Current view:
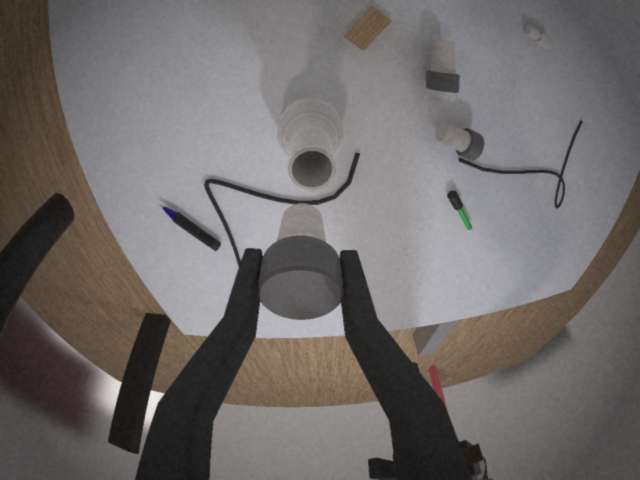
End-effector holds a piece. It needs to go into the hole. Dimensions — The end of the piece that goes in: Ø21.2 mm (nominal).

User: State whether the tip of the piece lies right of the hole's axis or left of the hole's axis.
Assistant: Left
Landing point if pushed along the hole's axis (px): (302, 190)
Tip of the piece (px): (302, 220)
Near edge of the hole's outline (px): (312, 150)
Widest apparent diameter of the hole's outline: 41 px
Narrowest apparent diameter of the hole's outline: 36 px
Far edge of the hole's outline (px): (312, 187)
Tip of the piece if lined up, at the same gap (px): (313, 197)
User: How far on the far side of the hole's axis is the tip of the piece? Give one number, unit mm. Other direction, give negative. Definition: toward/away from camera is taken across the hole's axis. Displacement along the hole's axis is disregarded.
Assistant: 12.7
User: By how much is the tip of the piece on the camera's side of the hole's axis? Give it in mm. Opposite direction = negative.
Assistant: -12.7
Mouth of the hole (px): (312, 169)
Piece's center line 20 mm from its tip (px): (301, 249)
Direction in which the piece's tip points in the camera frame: [-0.04, -0.64, 0.77]
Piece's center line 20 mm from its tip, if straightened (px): (301, 249)
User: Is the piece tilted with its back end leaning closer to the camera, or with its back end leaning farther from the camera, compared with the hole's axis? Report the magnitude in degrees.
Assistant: 1° closer
